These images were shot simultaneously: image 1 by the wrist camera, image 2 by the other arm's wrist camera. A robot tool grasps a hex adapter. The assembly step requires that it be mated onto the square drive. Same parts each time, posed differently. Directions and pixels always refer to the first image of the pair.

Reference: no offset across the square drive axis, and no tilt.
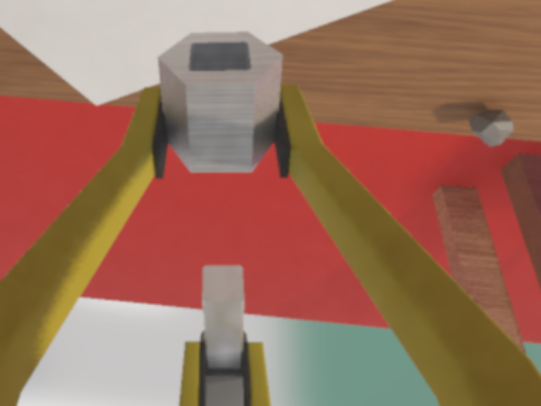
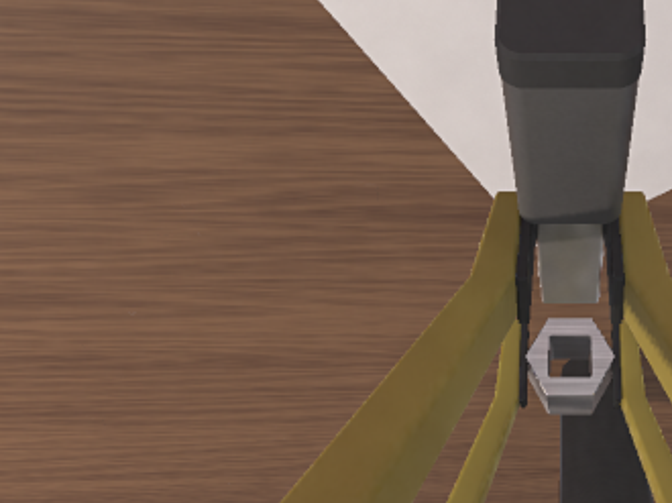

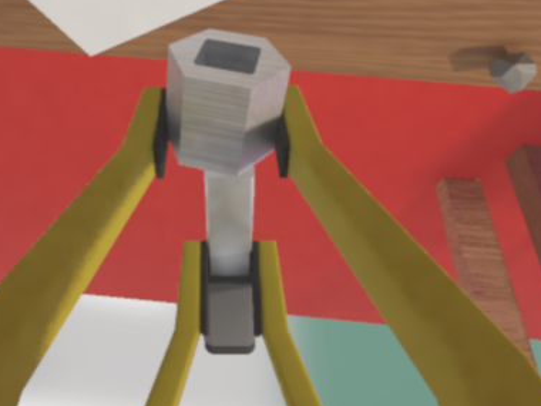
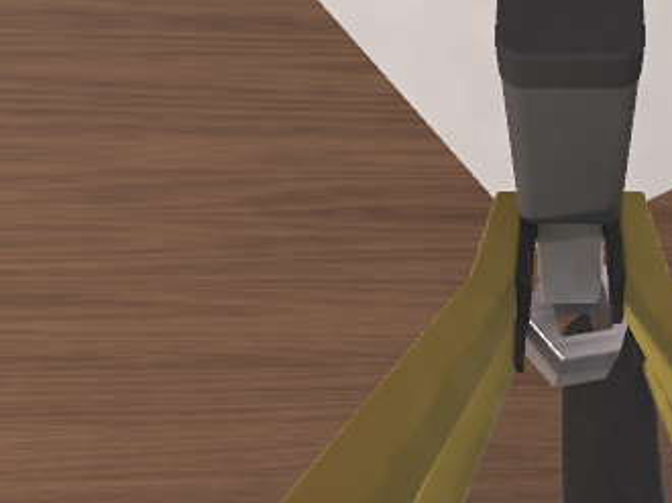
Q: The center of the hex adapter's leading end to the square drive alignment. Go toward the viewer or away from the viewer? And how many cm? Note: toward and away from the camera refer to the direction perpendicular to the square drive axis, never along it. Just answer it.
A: 0.3 cm away
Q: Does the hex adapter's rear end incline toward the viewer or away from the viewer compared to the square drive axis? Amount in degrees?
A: 0°
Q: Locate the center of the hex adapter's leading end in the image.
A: (218, 140)
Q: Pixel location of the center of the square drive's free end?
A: (228, 160)
